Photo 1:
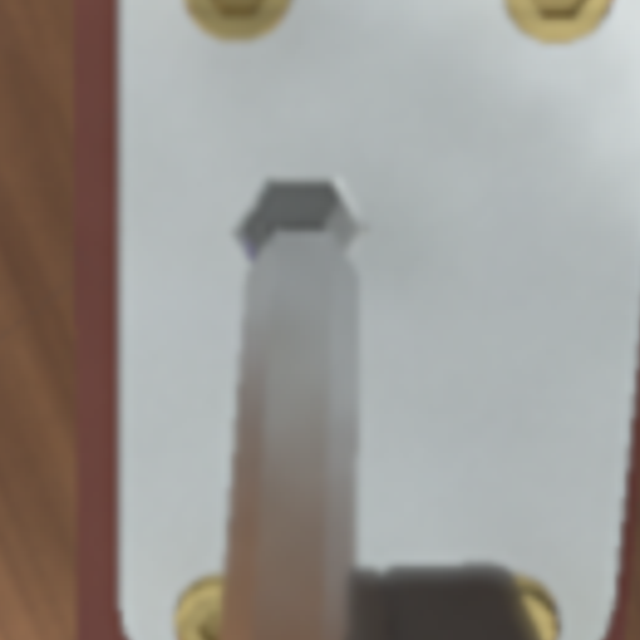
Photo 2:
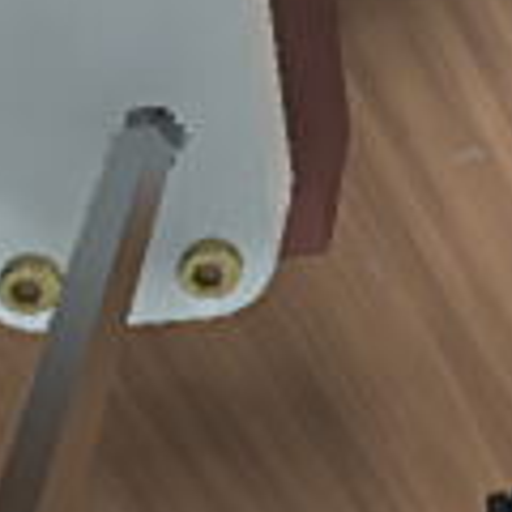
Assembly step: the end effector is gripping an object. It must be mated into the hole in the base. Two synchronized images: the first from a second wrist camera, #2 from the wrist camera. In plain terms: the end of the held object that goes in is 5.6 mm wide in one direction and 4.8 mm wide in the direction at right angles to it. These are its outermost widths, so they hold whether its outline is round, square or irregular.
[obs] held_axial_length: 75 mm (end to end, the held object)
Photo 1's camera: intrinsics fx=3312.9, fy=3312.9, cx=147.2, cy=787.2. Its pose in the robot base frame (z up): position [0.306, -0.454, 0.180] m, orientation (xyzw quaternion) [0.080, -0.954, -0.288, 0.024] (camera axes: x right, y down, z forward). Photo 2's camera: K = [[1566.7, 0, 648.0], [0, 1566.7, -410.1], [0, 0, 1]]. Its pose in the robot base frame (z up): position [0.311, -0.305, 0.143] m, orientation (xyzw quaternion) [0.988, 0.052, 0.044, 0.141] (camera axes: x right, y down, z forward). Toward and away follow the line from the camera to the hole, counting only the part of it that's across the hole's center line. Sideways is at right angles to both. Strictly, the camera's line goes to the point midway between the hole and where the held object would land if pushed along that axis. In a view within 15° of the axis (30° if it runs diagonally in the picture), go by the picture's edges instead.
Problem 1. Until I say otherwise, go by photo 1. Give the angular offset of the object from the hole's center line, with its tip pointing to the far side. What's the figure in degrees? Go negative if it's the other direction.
-1.3

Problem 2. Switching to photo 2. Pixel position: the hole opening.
(150, 138)

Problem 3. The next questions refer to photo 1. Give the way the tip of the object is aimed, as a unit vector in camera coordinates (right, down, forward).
[0.06, -0.58, 0.82]

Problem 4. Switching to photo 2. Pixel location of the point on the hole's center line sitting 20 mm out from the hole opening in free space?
(85, 312)

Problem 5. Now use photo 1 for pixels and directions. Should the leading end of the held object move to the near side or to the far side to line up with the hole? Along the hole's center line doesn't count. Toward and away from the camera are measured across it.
Near side

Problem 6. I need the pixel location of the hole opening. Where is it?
(301, 232)

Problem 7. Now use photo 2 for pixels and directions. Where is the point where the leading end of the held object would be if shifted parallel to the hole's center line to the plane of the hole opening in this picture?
(148, 129)

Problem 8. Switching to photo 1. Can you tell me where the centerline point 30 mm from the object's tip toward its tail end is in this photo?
(289, 599)

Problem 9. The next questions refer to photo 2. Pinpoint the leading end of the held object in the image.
(140, 150)

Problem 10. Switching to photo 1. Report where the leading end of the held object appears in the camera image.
(302, 273)

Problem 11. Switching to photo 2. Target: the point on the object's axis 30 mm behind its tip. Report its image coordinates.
(53, 434)

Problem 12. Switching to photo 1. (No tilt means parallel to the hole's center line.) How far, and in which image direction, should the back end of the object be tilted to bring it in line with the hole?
3.4° to the right

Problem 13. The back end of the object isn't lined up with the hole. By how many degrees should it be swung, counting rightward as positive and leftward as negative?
+3.4°

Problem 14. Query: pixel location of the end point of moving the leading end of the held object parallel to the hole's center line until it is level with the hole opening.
(300, 248)

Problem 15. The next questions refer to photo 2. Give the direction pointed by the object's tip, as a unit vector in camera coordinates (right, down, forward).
[-0.13, -0.25, 0.96]

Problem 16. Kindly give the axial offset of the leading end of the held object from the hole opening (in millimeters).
3 mm

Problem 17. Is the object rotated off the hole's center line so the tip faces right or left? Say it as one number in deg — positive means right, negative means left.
-2.2
